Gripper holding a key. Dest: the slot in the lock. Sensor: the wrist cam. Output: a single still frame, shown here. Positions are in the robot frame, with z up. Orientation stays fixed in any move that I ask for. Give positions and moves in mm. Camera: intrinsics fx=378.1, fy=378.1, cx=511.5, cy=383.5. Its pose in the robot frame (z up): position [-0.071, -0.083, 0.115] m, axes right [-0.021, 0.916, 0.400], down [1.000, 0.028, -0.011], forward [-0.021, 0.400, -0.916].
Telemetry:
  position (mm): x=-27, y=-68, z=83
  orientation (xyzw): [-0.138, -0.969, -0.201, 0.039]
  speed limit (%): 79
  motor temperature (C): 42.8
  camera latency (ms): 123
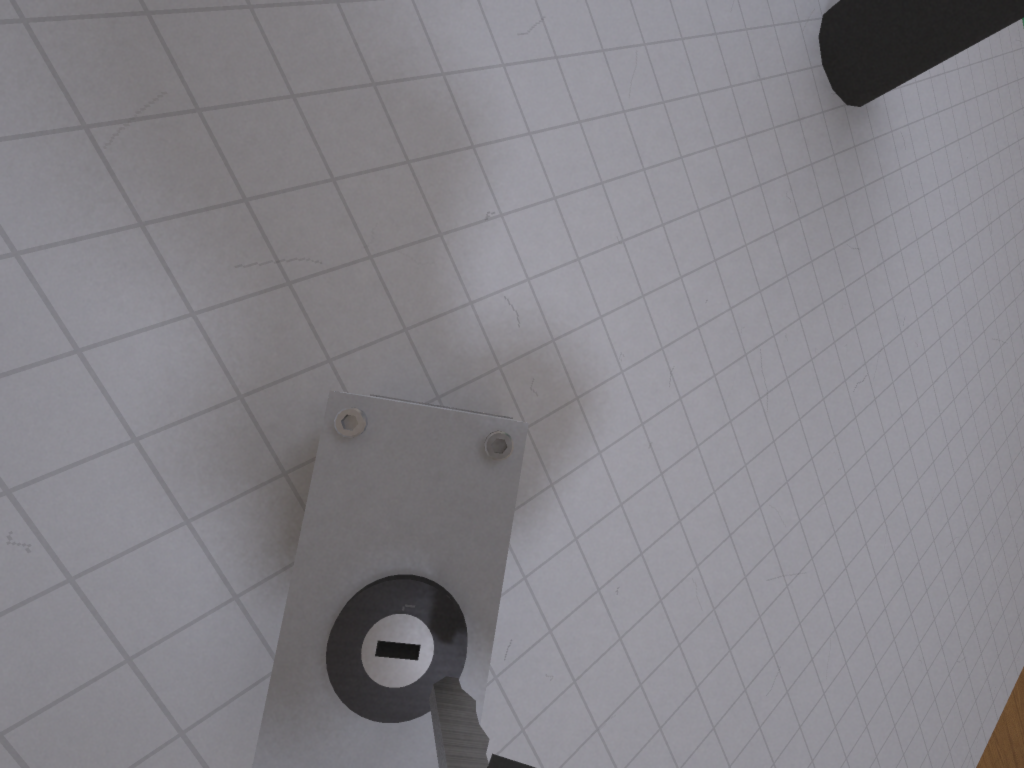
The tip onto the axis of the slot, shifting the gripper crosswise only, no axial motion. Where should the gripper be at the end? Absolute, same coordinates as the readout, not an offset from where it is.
x=-29, y=-78, z=80
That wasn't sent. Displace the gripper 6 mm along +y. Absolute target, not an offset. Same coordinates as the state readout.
x=-27, y=-62, z=83
